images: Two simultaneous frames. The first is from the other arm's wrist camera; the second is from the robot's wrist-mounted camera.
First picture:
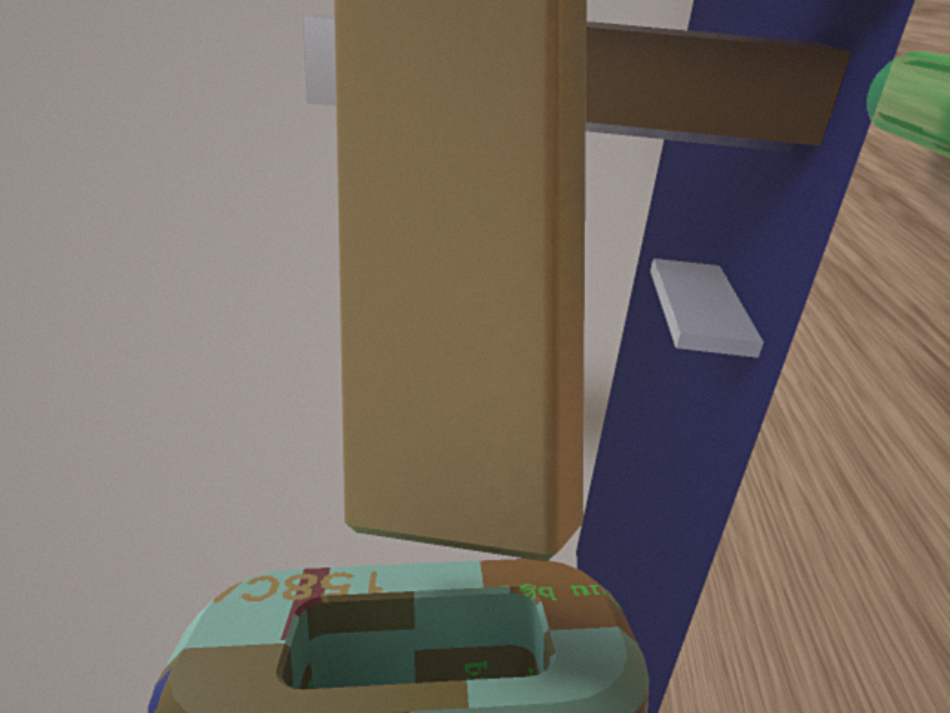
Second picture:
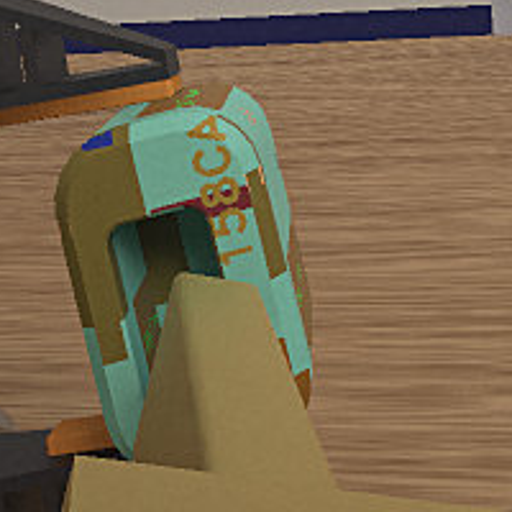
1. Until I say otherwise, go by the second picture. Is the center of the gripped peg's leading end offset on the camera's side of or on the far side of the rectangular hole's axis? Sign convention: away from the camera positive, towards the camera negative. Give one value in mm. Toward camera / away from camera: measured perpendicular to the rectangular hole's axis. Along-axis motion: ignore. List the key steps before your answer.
The second picture: tip at [196, 367], rectangular hole at [175, 310]
The first picture: tip at [463, 532], rectangular hole at [418, 632]
Let g be the gap along the axis, d the offset away from the second picture's camera, and s the offset to the right in the second picture
s ≈ 3.8 mm
In the second picture it looks 4.2 mm out along the axis: 0.32 g + 0.95 d - 0.04 s = 4.2
In the first picture it looks 7.1 mm out along the axis: 0.81 g - 0.33 d + 0.49 s = 7.1
Solving: g = 7.3 mm, d = 2.1 mm
=> 2.1
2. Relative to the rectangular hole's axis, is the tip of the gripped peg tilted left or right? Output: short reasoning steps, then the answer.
Tip at [196, 367]
20 mm back along its center line: [210, 452]
If it were straight, that would be at [169, 461]
The difference has a component of 36.5 px right
At about 12.45 px/mm, that's 36.5 / 12.45 = 2.9 mm
Its back end leans asin(2.9 / 20) = 8° that way, so its tip points left
=> Left
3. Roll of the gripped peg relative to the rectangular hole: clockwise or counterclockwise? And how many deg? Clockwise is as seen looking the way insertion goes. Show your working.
Across its tip, its midline runs from [161, 362] to [230, 372]
Matched to the rectangular hole, that would run from [161, 379] to [230, 356]
So it's rolled about 27° clockwise
=> Clockwise, 27°
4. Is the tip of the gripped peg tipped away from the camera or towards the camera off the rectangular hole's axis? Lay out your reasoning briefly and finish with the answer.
Tip at [196, 367]
20 mm back along its center line: [210, 452]
If it were straight, that would be at [169, 461]
The difference has a component of 18.2 px towards the camera
At about 12.78 px/mm, that's 18.2 / 12.78 = 1.4 mm
Its back end leans asin(1.4 / 20) = 4° that way, so its tip points away from the camera
=> Away
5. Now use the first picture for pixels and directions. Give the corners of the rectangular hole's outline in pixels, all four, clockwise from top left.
[303, 599], [532, 587], [555, 671], [276, 687]
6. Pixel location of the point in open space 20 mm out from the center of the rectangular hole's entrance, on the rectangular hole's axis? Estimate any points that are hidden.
[410, 390]
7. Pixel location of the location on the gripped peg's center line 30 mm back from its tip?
[460, 150]
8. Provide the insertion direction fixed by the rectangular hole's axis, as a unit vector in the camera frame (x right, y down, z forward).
[0.01, 0.97, 0.24]
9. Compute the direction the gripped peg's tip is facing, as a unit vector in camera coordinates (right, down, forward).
[0.00, 1.00, 0.07]
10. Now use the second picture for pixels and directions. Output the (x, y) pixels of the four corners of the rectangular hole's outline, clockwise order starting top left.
[102, 230], [202, 204], [248, 390], [147, 418]
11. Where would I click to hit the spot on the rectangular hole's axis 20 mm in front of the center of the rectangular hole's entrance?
[146, 386]
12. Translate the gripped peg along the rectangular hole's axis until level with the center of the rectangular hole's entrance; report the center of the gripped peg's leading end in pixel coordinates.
[203, 340]
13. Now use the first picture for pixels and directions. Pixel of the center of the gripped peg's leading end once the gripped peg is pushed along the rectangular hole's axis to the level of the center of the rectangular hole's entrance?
[464, 613]
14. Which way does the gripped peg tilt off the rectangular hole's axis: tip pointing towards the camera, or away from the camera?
Towards
